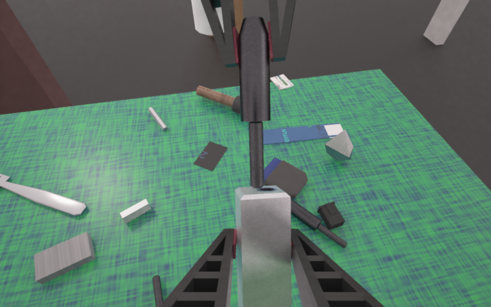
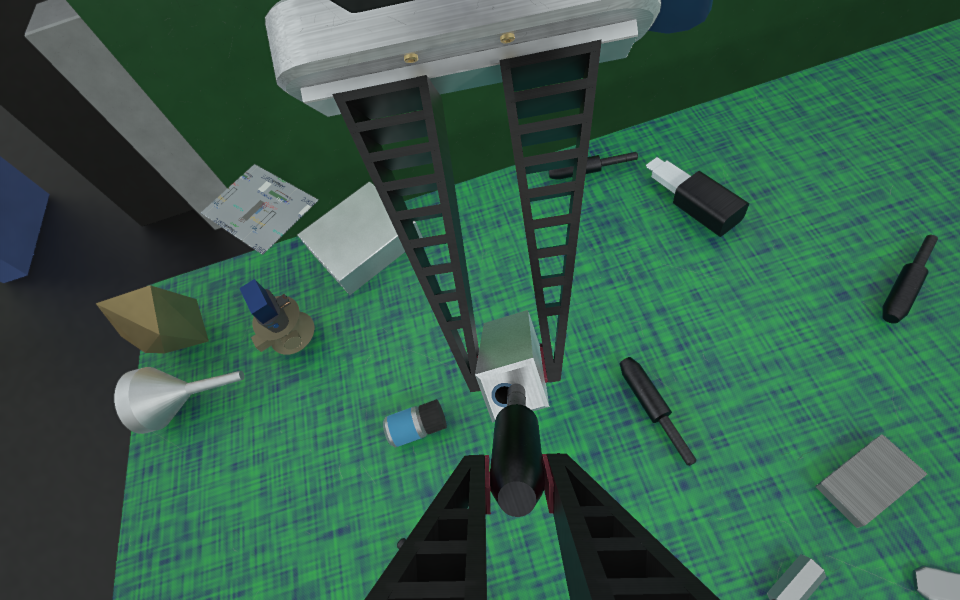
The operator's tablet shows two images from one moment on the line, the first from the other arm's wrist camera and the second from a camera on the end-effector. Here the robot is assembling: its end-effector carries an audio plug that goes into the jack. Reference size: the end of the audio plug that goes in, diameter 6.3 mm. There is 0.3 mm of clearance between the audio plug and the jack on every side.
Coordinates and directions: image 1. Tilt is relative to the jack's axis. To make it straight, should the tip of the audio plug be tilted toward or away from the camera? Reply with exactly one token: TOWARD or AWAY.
TOWARD
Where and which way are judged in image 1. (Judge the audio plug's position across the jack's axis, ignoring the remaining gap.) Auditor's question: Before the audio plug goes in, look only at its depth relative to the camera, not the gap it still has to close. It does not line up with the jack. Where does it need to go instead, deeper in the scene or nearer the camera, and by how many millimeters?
Deeper in the scene, 2 mm
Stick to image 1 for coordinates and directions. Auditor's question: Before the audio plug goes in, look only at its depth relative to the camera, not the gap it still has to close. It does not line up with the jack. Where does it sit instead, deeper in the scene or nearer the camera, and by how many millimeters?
Nearer the camera, 2 mm
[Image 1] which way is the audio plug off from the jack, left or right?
left
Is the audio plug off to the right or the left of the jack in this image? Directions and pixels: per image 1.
The left
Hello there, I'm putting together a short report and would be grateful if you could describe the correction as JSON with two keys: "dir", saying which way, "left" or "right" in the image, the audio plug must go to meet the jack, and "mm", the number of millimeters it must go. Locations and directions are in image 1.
{"dir": "right", "mm": 4}
